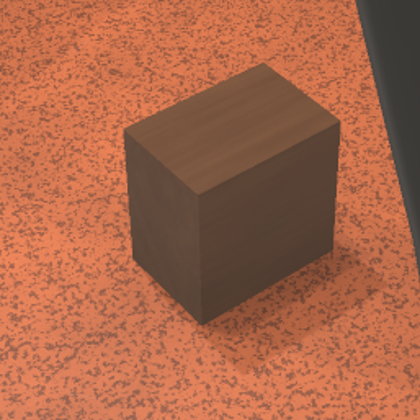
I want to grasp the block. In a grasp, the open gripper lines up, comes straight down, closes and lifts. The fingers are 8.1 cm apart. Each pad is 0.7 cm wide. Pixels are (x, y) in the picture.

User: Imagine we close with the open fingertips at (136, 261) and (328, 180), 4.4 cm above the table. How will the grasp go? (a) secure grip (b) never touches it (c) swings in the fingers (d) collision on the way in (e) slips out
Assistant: d
